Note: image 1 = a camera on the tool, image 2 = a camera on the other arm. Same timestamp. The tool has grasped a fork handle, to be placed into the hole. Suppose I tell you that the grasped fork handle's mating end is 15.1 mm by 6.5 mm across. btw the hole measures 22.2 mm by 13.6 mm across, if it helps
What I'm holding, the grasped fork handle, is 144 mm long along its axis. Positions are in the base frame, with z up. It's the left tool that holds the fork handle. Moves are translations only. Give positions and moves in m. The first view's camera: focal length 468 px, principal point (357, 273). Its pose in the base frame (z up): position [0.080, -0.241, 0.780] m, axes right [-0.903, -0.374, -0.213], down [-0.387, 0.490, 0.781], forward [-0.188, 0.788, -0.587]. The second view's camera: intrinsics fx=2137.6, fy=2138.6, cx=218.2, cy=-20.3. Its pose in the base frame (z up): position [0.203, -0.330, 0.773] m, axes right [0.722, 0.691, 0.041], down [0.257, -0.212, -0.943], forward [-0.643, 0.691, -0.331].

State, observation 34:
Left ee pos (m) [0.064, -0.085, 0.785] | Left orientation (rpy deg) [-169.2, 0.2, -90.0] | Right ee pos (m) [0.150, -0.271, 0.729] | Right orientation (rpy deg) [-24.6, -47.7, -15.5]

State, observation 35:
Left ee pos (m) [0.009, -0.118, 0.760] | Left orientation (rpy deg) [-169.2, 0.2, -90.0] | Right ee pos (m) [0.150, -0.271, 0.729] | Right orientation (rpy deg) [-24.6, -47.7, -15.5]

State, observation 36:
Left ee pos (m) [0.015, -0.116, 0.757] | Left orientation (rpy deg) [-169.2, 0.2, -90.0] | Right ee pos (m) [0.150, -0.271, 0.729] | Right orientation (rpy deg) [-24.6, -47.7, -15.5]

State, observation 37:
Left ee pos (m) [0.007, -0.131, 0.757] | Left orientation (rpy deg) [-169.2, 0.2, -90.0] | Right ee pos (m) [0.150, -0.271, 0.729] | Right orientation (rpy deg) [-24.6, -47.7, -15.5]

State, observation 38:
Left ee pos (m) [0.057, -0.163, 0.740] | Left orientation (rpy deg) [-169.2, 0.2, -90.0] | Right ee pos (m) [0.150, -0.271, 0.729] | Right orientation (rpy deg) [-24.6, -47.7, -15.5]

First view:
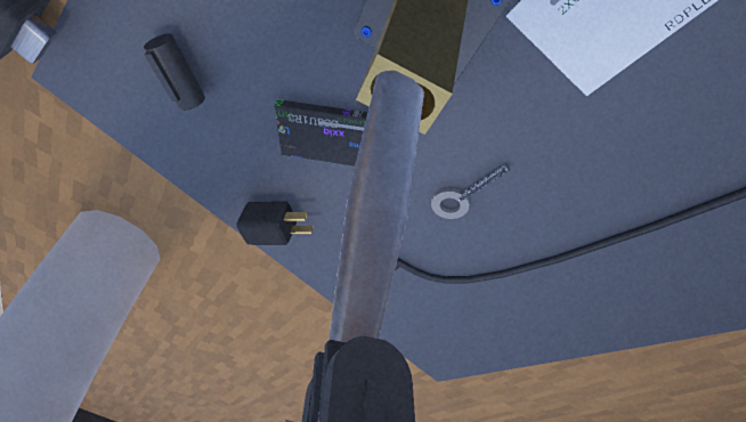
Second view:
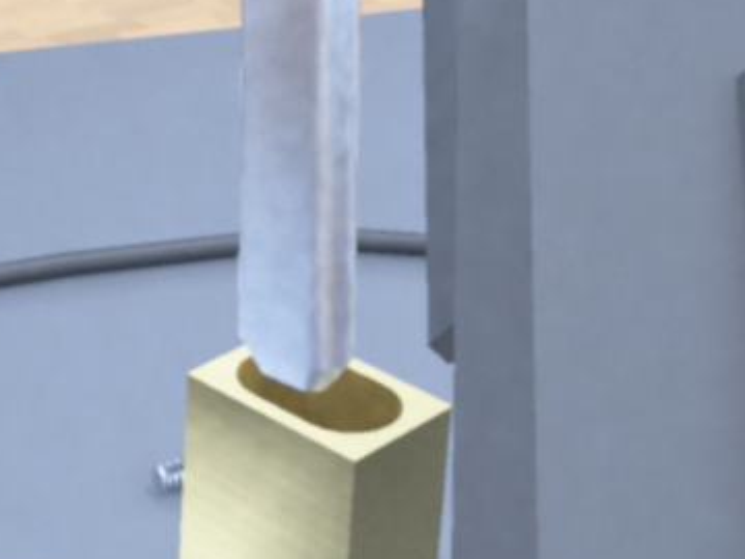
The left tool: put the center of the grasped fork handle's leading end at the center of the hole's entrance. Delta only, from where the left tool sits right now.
[-0.004, 0.009, -0.007]

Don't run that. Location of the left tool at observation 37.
[0.007, -0.131, 0.757]
